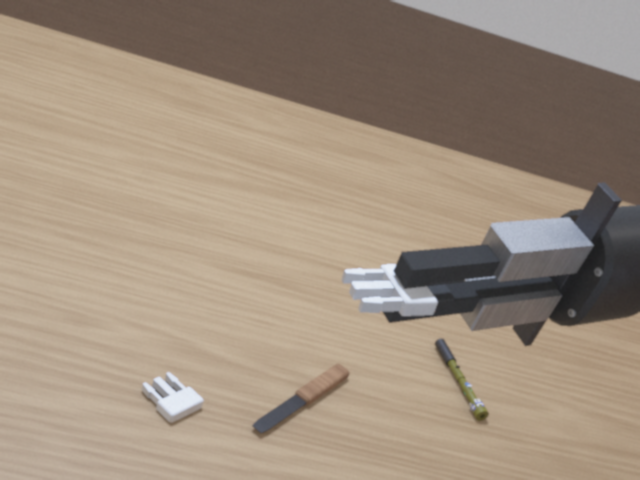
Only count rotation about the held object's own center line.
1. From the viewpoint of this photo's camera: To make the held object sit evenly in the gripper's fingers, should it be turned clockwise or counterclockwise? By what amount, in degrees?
clockwise, 9°
